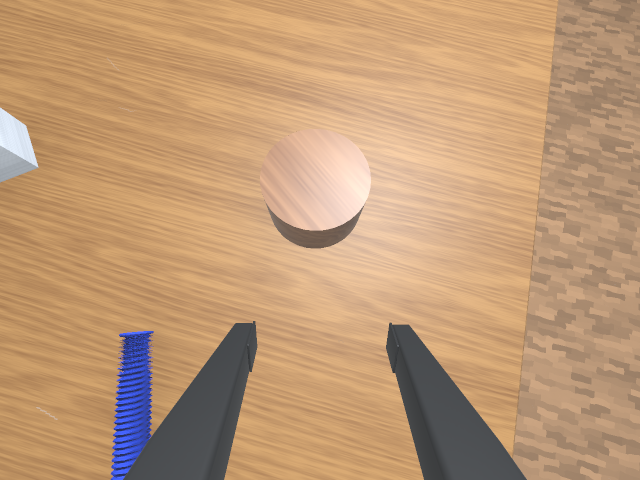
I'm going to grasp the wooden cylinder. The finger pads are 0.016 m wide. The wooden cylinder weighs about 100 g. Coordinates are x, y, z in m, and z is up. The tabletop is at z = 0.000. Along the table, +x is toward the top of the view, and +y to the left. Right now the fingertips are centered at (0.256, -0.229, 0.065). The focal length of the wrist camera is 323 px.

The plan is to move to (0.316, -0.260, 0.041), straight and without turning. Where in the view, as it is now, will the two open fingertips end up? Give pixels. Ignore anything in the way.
(319, 229) and (423, 231)

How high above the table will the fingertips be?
0.041 m

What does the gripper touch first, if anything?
The wooden cylinder
